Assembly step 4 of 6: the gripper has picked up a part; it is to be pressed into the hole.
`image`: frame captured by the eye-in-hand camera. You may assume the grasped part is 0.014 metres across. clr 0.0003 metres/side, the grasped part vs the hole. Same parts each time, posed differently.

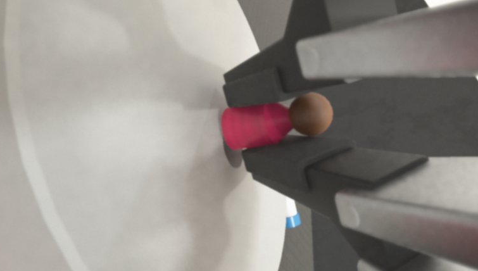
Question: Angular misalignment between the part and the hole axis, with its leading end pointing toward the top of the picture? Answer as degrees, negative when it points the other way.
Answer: 2
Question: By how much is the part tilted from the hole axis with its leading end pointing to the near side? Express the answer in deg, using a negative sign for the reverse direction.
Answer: -2
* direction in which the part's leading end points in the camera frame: [-0.89, 0.17, 0.42]

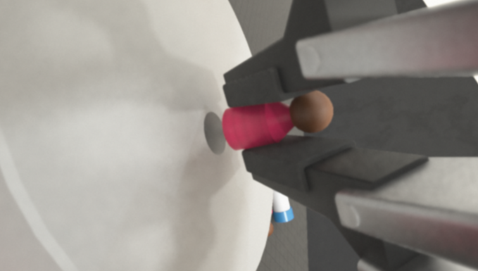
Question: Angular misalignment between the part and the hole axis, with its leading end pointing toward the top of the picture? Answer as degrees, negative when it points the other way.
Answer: 0
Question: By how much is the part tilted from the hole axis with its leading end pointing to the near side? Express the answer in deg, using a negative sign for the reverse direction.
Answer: 0
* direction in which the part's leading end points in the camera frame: [-0.90, 0.21, 0.38]

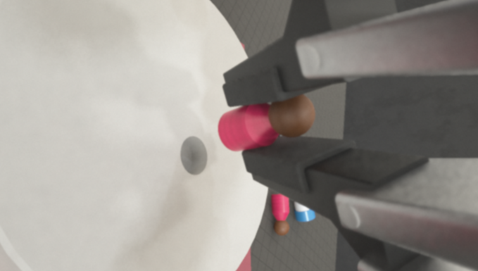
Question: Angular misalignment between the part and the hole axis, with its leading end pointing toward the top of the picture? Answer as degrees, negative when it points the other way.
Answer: -3
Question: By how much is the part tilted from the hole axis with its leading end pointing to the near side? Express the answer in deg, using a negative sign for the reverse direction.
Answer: -17
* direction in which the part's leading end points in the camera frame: [-0.62, 0.20, 0.76]

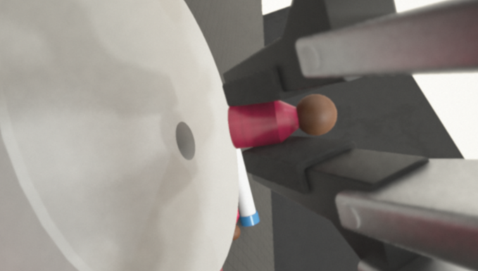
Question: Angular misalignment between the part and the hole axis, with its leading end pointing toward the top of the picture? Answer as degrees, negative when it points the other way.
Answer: 5
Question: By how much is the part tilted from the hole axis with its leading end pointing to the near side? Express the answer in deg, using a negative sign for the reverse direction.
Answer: 7
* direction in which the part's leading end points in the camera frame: [-0.98, 0.15, 0.15]

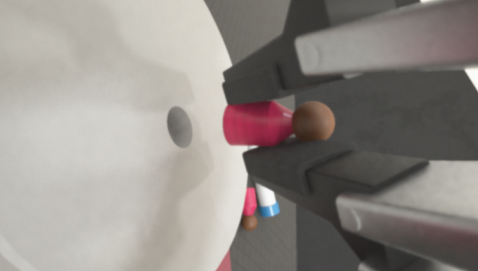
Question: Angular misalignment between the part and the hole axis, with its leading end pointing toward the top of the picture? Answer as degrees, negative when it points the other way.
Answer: 11
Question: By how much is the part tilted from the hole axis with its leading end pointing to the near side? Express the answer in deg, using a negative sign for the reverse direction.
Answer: 2
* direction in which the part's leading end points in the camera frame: [-0.94, 0.02, 0.34]

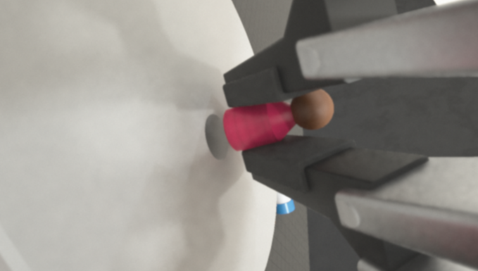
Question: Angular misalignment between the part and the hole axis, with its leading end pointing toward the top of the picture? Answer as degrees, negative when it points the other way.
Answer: -2
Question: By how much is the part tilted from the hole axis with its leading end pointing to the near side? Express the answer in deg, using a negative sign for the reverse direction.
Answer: 4
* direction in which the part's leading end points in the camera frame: [-0.91, 0.26, 0.32]

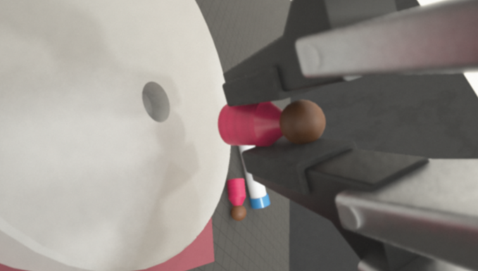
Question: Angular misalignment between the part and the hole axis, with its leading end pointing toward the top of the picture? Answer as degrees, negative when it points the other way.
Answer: 8
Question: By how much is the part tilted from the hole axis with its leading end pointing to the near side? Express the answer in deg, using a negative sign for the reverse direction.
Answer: -17
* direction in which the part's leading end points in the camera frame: [-0.79, 0.02, 0.62]

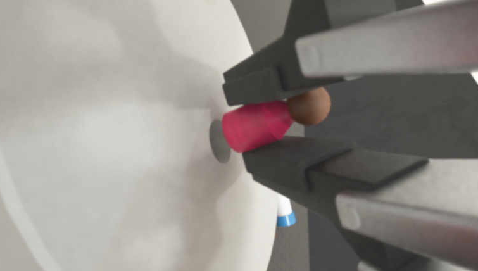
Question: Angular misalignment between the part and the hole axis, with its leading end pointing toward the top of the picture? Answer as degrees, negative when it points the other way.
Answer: -8
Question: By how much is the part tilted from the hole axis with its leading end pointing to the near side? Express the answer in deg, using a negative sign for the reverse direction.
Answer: -2
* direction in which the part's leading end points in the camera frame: [-0.85, 0.34, 0.40]
